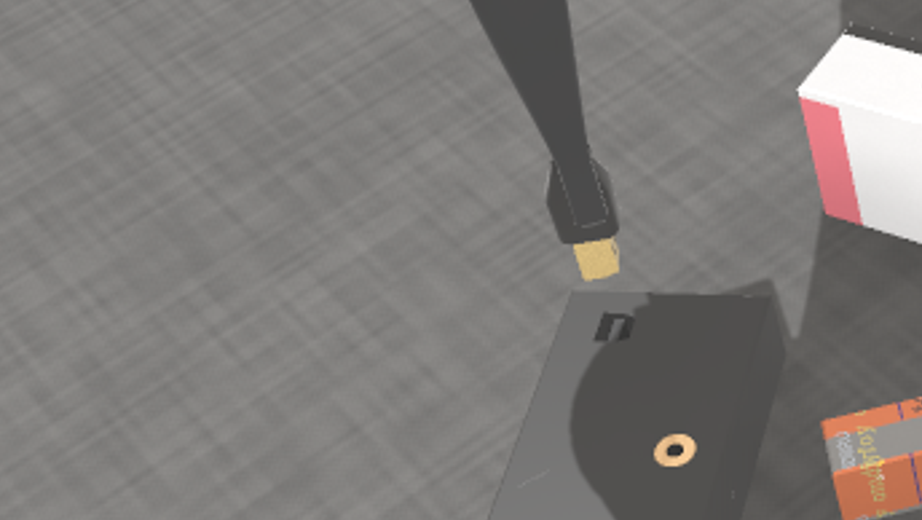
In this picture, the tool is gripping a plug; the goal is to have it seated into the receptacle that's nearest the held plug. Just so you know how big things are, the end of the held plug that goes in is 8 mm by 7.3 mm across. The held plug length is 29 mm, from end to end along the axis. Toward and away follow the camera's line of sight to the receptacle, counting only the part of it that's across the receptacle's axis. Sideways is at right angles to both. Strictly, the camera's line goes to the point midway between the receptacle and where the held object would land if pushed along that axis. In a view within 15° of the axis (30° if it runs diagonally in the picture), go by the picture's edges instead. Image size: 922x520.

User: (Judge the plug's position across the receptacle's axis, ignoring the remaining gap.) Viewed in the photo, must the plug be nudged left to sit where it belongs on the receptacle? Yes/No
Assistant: Yes
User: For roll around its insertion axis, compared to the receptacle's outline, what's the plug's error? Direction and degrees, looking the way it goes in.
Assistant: Counterclockwise 14°
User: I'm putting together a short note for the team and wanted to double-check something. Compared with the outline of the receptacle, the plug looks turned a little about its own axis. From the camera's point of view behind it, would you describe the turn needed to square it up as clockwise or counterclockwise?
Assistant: Clockwise
